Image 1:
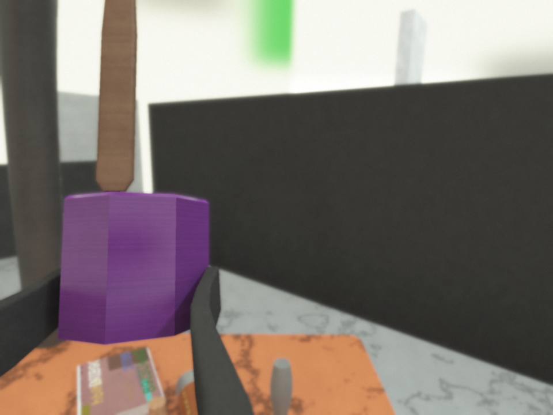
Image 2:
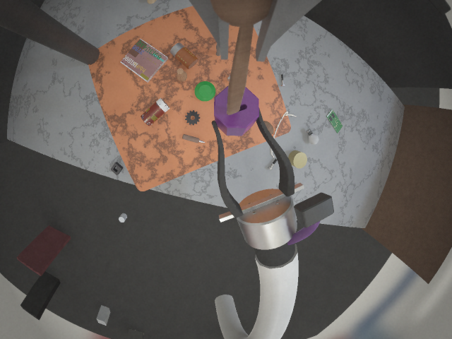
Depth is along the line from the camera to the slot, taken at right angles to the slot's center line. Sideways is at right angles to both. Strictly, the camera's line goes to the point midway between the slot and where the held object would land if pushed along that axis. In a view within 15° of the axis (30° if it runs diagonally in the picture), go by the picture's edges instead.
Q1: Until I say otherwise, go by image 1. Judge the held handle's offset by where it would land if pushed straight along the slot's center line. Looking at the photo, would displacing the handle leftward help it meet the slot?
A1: No

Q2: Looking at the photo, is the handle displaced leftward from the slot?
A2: Yes

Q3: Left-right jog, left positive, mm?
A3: -9.5 mm
